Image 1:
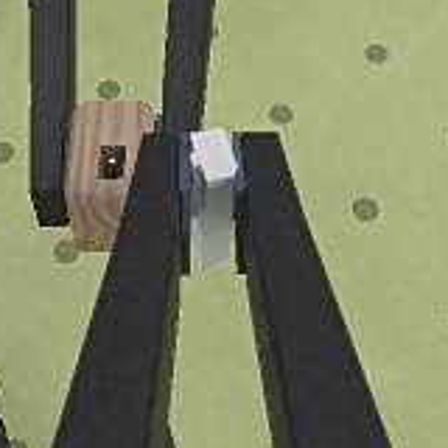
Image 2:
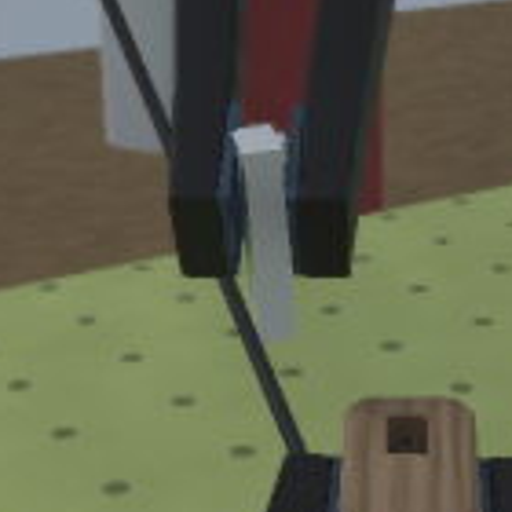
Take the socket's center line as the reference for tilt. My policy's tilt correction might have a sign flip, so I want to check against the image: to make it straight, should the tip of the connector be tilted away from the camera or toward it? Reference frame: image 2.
The tip should be tilted away from the camera.

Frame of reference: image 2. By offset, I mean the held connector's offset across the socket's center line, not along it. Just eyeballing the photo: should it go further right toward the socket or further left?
It should go further right.

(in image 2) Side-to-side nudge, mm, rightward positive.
17.4 mm

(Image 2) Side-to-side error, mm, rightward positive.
-17.4 mm

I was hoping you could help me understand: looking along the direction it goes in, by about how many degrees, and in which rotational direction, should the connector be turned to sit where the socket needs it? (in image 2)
16° clockwise

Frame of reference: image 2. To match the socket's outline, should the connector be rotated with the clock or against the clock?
with

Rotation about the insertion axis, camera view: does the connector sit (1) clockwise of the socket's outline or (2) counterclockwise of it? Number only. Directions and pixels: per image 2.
2

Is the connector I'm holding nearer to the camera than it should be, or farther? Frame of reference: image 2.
It's farther than it should be.

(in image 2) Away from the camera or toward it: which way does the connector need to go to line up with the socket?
toward

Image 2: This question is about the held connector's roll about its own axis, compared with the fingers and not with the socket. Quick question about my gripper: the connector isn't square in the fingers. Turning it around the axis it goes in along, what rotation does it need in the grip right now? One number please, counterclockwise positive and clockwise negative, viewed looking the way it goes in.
-16°

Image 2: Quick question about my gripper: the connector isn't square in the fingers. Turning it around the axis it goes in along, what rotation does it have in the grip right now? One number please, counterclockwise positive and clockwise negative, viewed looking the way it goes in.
16°

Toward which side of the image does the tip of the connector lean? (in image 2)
Right

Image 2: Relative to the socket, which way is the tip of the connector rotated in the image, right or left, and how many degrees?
Right, 3 degrees
